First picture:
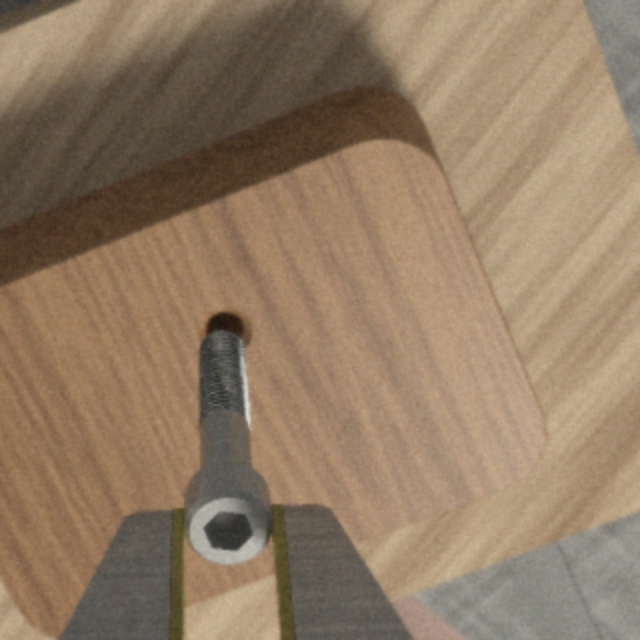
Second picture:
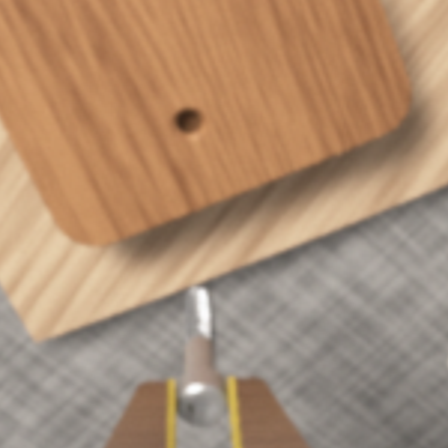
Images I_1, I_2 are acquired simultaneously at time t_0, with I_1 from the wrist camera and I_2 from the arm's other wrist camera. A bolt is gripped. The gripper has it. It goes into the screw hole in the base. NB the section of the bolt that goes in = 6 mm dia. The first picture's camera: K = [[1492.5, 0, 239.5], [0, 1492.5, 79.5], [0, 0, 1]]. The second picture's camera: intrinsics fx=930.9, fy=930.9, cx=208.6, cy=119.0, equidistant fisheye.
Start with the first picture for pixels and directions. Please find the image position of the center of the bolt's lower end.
(221, 349)
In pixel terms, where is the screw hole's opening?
(224, 332)
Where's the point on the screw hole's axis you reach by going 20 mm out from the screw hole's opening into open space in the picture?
(227, 399)
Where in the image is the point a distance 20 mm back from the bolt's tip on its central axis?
(225, 437)
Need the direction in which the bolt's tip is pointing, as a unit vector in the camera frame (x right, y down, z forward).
[-0.03, -0.33, 0.94]
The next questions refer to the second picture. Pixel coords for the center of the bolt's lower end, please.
(198, 298)
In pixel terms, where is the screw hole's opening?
(189, 123)
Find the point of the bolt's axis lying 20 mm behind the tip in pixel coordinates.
(200, 352)
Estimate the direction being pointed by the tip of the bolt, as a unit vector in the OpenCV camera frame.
[-0.03, -0.34, 0.94]
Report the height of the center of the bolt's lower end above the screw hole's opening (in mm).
44.8
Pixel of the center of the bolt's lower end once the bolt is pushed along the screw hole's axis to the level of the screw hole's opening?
(194, 207)
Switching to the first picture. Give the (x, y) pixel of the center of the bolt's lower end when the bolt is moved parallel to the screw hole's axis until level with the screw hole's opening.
(216, 205)
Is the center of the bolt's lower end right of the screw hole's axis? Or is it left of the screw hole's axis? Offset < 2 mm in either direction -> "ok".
ok
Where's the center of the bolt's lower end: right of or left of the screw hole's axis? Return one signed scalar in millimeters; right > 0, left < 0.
-0.5
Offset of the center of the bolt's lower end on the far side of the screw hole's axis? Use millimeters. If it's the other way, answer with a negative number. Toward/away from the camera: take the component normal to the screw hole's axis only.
-22.4
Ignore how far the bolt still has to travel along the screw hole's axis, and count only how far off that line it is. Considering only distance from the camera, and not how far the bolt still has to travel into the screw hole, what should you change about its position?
Move it farther from the camera
